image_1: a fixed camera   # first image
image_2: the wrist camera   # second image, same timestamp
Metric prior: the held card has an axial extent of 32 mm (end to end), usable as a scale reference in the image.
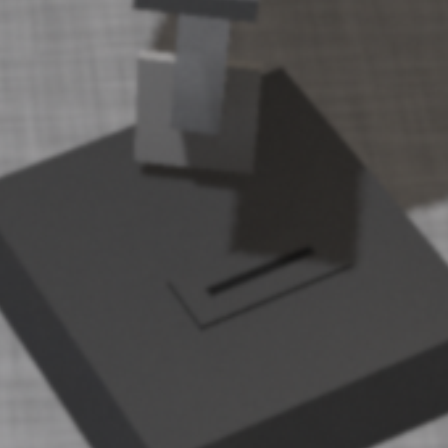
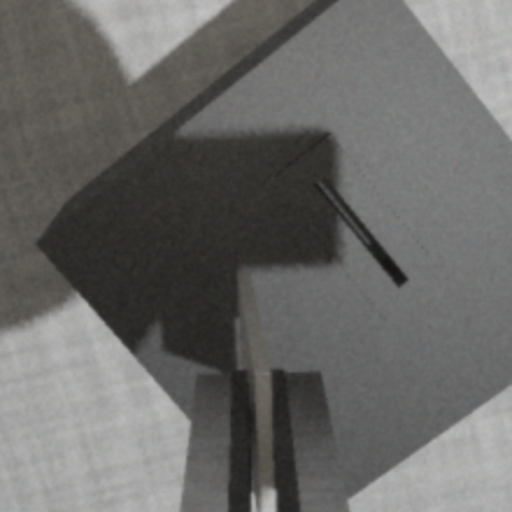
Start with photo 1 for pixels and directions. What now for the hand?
Swing the held card's tail end 2.1 deg further from the camera, pivoting on its leading end. Roll it 36.4 deg anticlockwise, as seen from its tail end. Move the held card 1.5 cm to the right and 2.2 cm nearer to the camera. Then push it straight in.

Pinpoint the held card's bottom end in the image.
(193, 164)

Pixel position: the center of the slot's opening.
(260, 270)

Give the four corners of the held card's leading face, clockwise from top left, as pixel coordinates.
(135, 153), (253, 166), (252, 174), (134, 161)

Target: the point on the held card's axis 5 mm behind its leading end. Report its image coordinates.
(194, 148)

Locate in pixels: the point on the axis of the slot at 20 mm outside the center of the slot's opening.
(267, 205)

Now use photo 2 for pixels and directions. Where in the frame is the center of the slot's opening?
(362, 232)

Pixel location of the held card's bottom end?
(246, 336)

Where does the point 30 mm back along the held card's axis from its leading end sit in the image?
(264, 450)

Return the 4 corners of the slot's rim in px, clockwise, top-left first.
(314, 184), (325, 176), (409, 280), (398, 288)

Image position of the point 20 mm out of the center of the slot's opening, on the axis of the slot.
(390, 278)

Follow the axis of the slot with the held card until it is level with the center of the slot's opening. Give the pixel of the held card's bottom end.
(244, 321)

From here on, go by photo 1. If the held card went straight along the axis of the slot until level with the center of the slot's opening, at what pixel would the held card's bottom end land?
(192, 182)

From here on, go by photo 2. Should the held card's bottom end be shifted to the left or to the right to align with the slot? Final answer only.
Right

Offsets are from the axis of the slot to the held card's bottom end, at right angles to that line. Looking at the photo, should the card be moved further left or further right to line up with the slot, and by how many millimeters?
Further right, 25 mm
